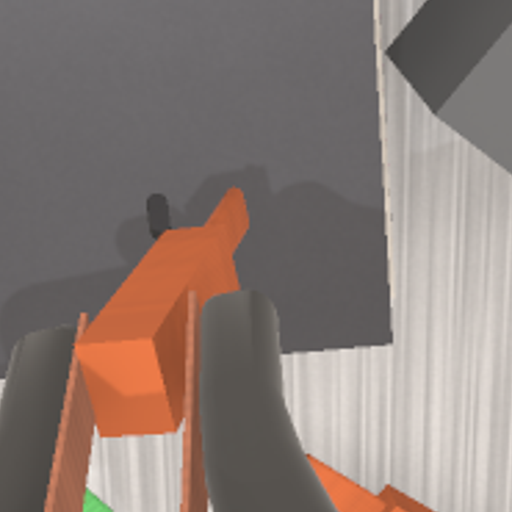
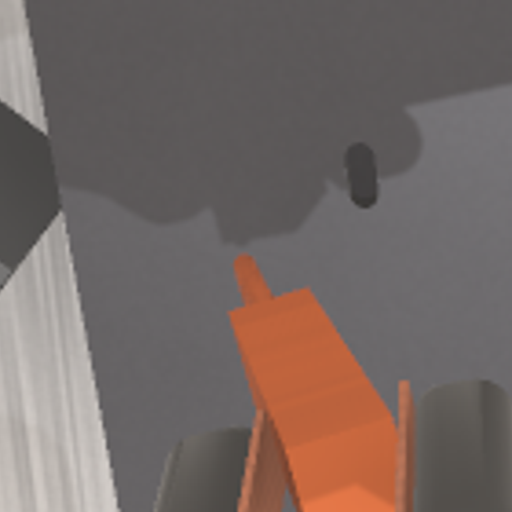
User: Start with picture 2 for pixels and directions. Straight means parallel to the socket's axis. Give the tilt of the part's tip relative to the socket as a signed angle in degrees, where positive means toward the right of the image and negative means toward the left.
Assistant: -13.9°
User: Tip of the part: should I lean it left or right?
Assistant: Right.
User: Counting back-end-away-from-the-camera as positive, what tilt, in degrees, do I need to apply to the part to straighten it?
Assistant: 4.1 degrees
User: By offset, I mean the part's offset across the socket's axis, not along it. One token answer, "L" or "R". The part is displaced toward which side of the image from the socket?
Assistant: L
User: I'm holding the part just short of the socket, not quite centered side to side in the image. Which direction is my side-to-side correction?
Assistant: Rightward.
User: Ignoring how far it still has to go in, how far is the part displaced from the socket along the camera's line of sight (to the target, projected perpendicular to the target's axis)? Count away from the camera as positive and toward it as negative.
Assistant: +6.7 mm
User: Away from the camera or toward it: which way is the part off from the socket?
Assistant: away
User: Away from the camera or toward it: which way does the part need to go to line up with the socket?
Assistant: toward
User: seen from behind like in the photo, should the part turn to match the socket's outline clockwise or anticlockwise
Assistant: clockwise
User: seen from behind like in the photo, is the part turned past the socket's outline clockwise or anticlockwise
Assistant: anticlockwise
